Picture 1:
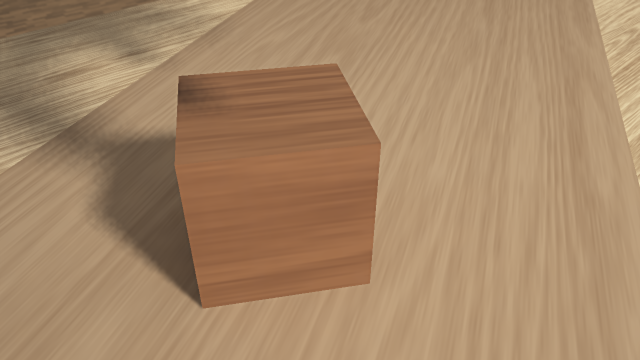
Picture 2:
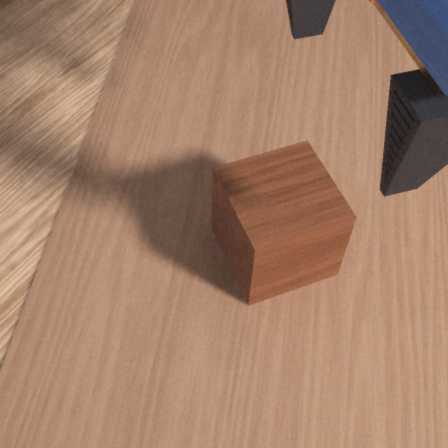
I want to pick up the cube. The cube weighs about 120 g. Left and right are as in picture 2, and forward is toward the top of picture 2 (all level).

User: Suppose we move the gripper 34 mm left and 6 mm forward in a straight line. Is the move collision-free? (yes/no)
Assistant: yes
